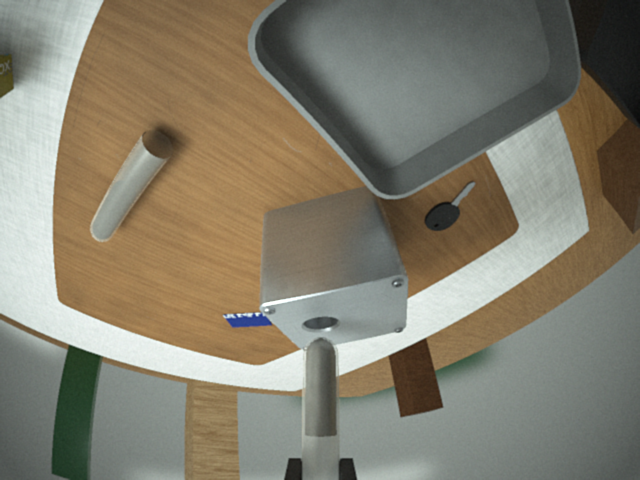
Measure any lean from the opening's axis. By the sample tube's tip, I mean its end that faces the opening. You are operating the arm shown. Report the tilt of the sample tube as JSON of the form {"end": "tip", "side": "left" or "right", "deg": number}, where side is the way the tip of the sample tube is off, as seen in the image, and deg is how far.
{"end": "tip", "side": "right", "deg": 6}
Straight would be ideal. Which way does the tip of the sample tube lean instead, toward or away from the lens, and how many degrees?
Toward the lens, 7°
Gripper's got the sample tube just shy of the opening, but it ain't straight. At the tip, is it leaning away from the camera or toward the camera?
Toward
